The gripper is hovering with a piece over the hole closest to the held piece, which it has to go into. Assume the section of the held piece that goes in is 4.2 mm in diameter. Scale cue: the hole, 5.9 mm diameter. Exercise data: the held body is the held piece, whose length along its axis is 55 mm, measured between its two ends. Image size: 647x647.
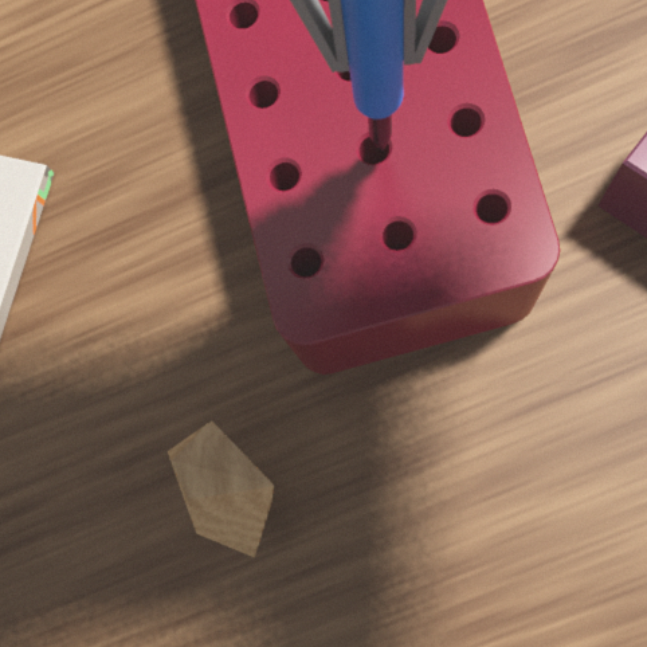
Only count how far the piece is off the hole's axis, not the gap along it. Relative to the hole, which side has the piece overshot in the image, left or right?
Right

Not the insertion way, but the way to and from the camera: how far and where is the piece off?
1.0 mm too close to the camera

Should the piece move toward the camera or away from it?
away

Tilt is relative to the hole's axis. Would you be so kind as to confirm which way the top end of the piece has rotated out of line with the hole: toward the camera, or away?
Toward

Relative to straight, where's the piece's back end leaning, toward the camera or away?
It's leaning toward the camera.

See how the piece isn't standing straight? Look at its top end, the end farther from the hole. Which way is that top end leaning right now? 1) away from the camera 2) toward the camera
2
